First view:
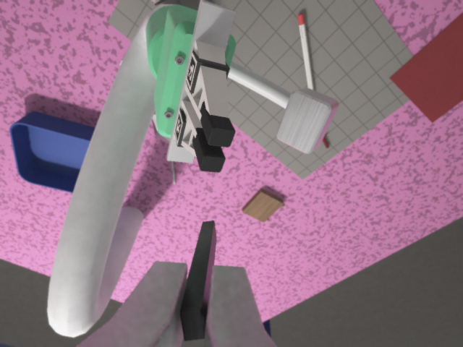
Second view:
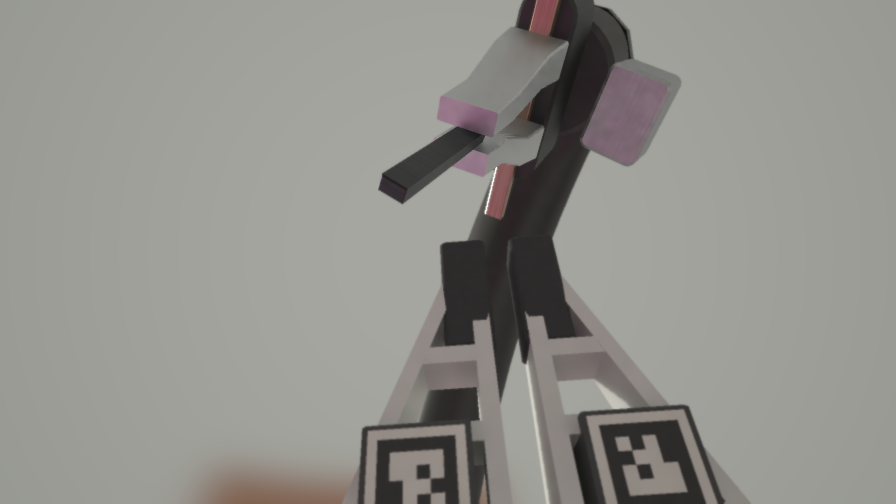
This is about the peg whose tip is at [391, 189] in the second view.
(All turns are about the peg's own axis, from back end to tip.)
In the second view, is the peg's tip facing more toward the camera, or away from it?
Toward
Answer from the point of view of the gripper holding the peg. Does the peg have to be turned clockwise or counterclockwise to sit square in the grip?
Clockwise
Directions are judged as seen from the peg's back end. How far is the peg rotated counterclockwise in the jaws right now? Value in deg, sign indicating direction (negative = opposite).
11
